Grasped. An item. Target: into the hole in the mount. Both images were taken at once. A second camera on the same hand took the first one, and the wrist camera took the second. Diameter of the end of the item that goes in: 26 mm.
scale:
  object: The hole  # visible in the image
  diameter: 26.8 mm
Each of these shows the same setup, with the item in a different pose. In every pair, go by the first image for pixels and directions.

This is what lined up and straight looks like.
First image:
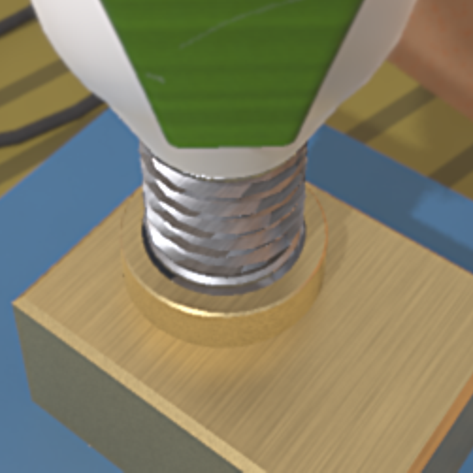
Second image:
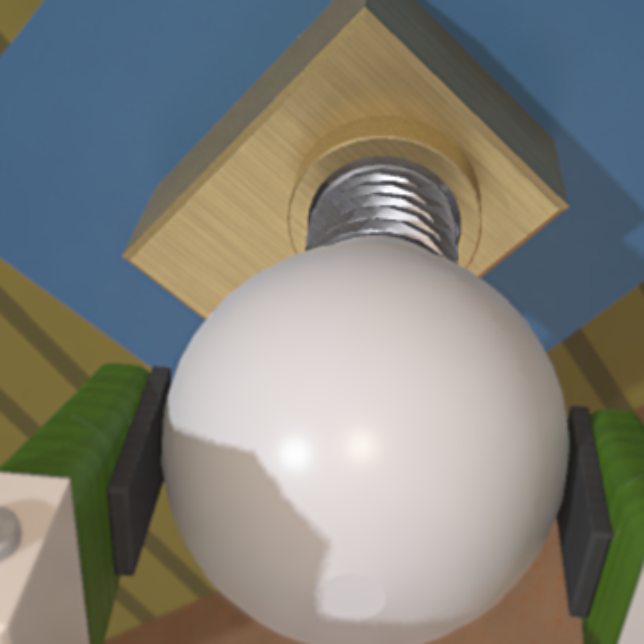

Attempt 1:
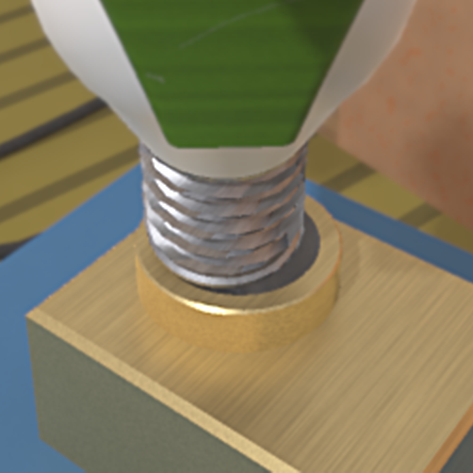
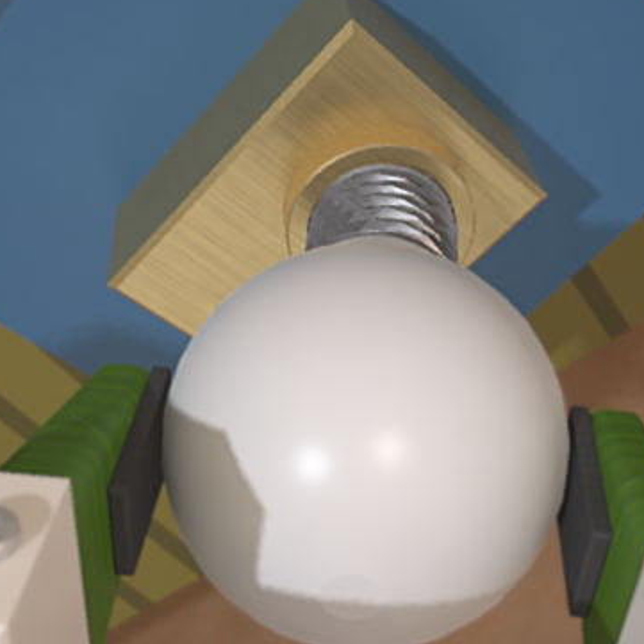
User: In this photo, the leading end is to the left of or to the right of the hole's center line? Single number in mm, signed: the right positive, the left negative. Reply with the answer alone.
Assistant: -2.4
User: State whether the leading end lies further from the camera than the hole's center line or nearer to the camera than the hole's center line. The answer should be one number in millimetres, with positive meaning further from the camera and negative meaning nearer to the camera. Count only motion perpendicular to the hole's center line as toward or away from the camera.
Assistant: -0.3
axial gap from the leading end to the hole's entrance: 2.6 mm

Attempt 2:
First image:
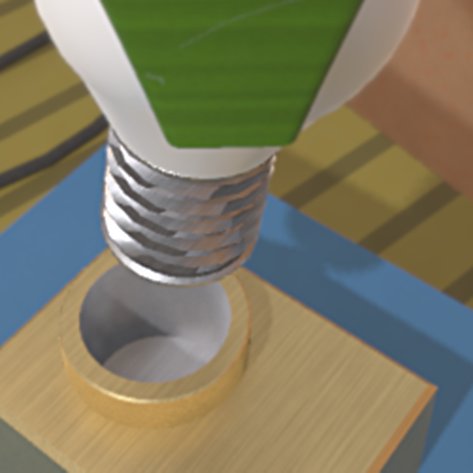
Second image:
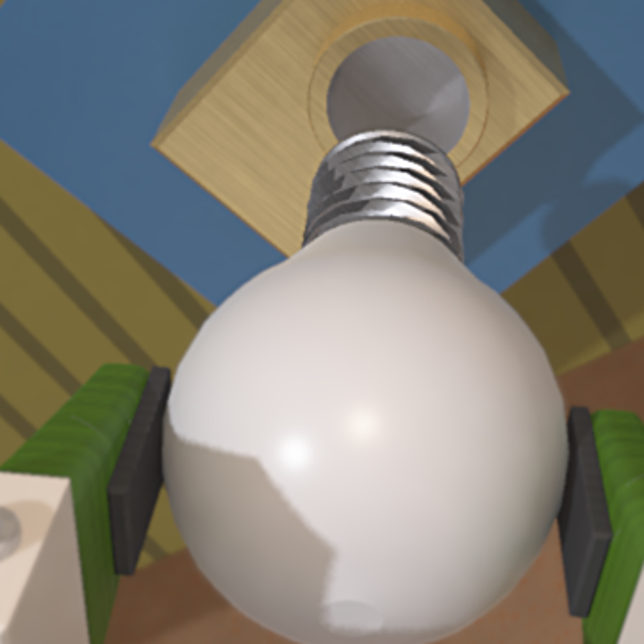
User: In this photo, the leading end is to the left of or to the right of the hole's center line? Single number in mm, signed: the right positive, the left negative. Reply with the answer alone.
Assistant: +4.7
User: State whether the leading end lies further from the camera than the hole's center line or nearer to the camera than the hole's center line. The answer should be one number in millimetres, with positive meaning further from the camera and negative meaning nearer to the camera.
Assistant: -0.8
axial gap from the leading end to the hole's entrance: 24.6 mm

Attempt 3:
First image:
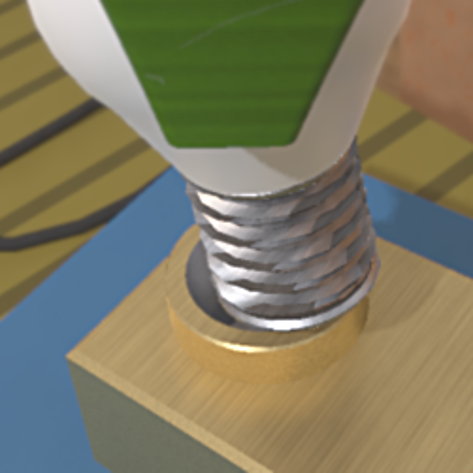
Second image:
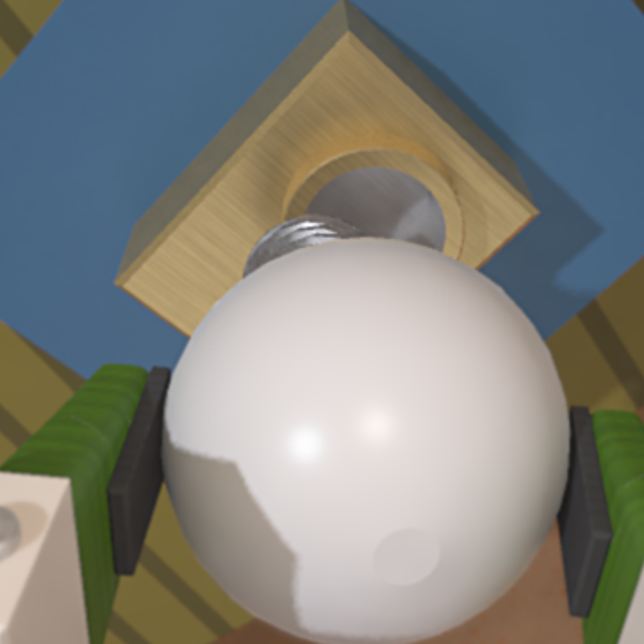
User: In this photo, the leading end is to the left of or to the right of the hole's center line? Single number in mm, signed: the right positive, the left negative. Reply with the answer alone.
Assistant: +5.0
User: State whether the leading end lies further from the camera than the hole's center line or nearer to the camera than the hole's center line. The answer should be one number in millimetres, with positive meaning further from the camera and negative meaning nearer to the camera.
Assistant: -11.1
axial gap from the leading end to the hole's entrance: 9.4 mm

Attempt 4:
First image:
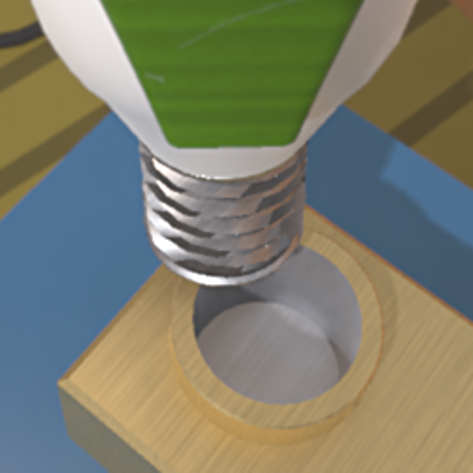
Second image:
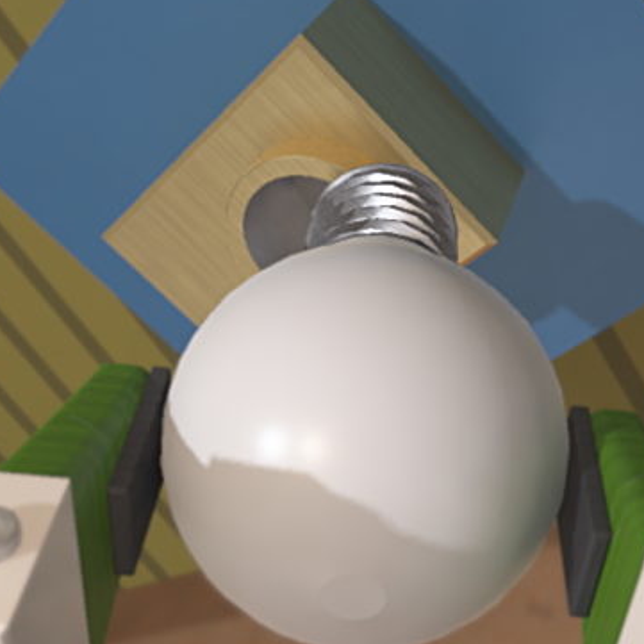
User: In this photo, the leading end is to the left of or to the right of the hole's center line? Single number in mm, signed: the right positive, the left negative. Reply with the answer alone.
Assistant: -11.0
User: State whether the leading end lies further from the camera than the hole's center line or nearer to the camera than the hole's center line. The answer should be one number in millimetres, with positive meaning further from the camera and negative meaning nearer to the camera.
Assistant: +12.4
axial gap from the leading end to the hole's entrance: 3.0 mm

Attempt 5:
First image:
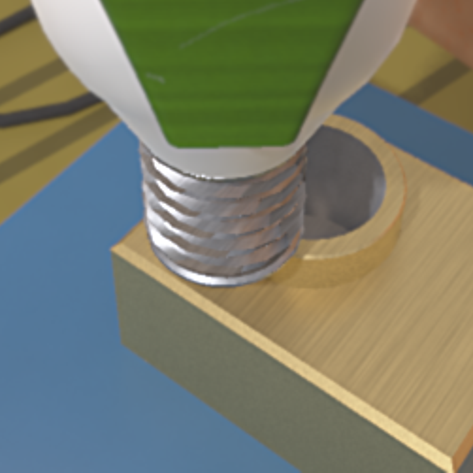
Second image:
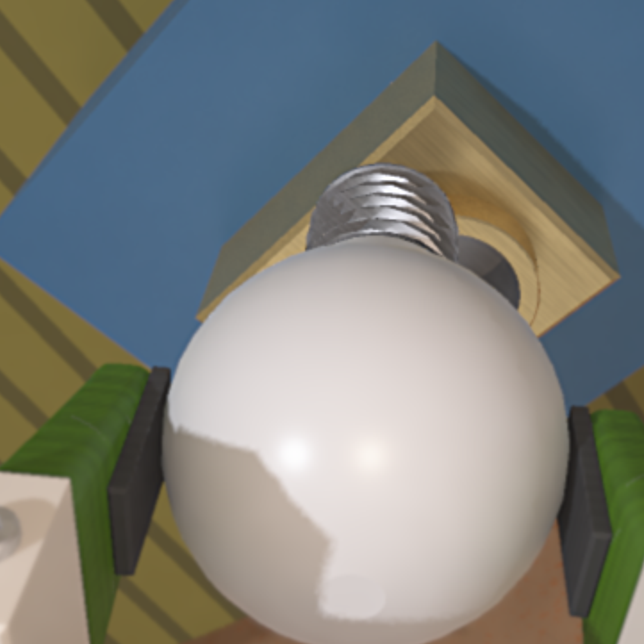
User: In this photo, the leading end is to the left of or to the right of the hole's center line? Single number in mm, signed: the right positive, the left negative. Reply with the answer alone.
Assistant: -13.9
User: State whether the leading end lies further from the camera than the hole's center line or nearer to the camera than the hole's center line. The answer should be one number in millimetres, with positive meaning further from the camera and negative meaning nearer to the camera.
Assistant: -14.2
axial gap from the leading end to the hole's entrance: 3.4 mm
